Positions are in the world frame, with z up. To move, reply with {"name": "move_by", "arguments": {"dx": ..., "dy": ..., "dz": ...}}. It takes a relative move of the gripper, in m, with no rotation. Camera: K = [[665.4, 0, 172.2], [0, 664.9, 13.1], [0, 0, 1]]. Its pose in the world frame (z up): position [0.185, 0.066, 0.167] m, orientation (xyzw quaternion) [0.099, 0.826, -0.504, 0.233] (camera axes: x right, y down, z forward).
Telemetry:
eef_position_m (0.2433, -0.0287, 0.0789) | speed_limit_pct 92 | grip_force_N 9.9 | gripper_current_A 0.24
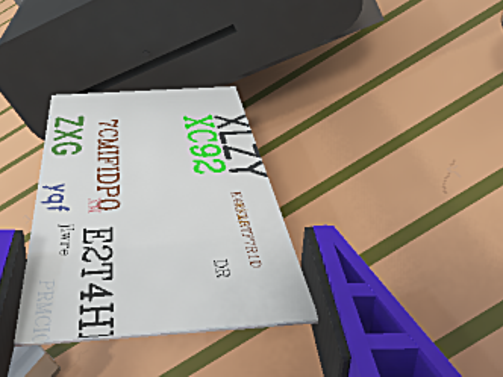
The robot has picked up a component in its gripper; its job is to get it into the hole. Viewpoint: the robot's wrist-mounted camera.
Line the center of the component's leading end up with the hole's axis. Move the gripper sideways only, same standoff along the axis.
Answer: {"name": "move_by", "arguments": {"dx": -0.0031, "dy": 0.0000, "dz": 0.0024}}

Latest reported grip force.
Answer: 9.9 N
